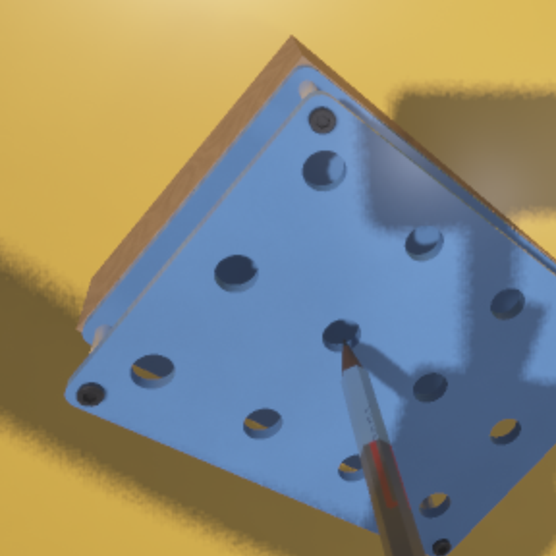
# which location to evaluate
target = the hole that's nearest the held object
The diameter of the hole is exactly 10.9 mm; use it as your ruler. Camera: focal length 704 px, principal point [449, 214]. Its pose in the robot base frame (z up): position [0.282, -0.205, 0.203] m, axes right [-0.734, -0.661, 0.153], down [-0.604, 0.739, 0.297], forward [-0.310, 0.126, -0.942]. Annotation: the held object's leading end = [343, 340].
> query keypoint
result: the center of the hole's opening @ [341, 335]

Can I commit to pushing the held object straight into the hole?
Yes. It's lined up and straight, so slide it straight in.
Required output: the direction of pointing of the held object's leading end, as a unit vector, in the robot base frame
[0.20, -0.01, -0.98]
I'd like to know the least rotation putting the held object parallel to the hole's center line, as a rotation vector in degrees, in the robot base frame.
[0, 0, 0]
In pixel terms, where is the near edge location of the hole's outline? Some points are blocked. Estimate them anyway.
[337, 320]
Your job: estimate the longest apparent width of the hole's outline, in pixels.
40 px
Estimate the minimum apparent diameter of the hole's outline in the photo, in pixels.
32 px
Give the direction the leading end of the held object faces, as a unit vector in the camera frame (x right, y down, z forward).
[-0.29, -0.41, 0.86]
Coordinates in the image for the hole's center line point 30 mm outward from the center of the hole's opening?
[362, 406]
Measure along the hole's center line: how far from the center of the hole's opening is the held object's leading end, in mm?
2.4 mm
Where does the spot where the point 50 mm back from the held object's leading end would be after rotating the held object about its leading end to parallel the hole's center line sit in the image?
[382, 473]
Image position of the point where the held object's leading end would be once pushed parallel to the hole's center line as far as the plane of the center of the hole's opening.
[342, 335]
